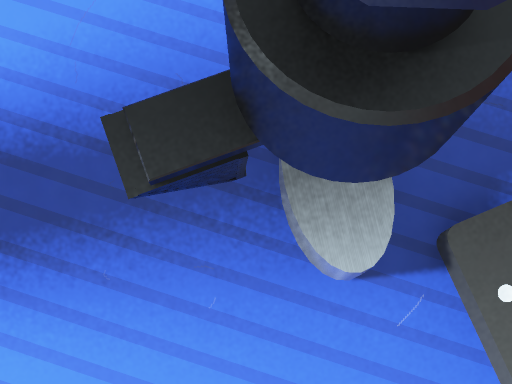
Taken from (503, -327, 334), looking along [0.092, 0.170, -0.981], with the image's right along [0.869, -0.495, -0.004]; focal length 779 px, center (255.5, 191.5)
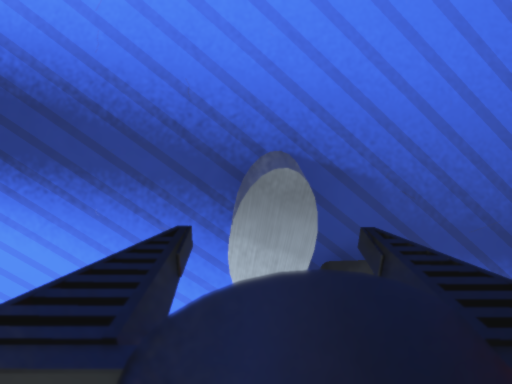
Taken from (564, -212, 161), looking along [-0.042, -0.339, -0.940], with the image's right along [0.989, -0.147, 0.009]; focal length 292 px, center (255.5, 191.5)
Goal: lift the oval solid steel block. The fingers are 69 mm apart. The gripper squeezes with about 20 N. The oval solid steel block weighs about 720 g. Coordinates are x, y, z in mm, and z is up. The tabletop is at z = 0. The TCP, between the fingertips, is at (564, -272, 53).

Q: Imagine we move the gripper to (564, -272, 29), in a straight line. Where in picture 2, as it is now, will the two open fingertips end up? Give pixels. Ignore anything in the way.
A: (202, 212) and (342, 213)

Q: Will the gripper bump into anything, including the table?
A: No.
